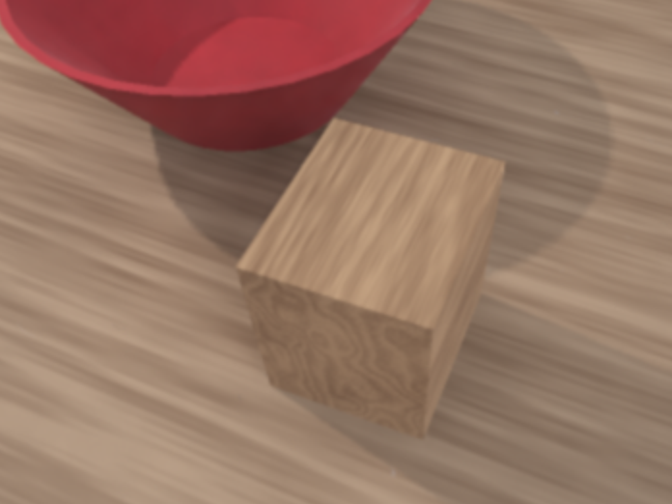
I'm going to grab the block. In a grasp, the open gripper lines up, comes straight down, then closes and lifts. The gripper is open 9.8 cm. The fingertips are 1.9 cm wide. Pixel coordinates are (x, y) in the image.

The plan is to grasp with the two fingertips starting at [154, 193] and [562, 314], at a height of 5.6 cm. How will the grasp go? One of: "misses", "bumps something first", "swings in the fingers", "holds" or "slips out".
misses
